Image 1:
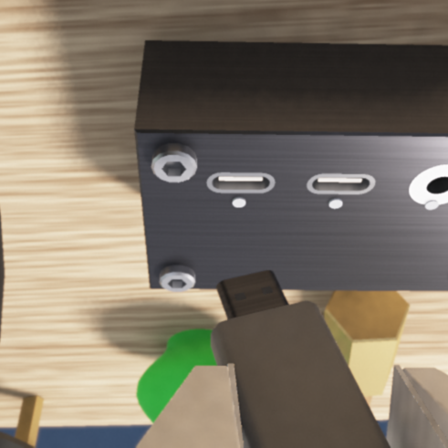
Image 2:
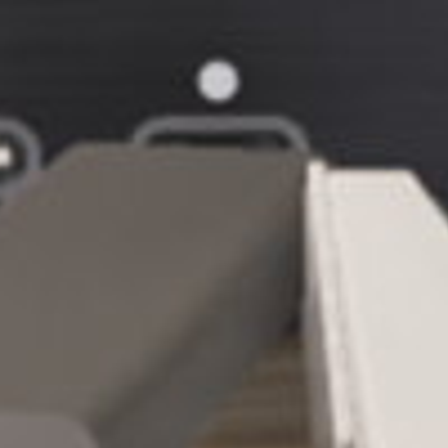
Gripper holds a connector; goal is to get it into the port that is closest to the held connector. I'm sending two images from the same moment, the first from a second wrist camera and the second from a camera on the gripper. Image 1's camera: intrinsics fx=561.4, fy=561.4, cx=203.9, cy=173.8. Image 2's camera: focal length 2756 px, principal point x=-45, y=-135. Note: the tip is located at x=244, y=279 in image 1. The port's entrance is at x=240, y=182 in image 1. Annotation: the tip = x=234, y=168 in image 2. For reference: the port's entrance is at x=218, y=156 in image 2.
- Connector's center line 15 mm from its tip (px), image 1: x=287, y=379
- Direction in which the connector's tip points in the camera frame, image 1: [-0.28, -0.64, 0.72]
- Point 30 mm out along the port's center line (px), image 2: x=246, y=242
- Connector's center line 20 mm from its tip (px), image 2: x=133, y=270
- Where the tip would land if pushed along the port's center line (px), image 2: x=220, y=129
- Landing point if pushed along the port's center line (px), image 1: x=239, y=189

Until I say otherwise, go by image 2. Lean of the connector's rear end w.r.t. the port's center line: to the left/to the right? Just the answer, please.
Left

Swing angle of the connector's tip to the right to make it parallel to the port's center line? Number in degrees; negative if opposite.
-16

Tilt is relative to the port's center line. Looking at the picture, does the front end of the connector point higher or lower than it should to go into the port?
higher

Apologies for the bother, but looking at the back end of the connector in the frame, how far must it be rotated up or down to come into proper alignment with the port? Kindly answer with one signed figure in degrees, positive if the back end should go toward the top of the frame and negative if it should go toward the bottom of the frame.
+6°

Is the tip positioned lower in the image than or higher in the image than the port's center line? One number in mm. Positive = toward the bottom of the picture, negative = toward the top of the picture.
-1.5

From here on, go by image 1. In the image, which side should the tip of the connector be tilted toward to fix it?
Right

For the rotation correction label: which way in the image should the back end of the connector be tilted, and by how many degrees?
Left, 16°
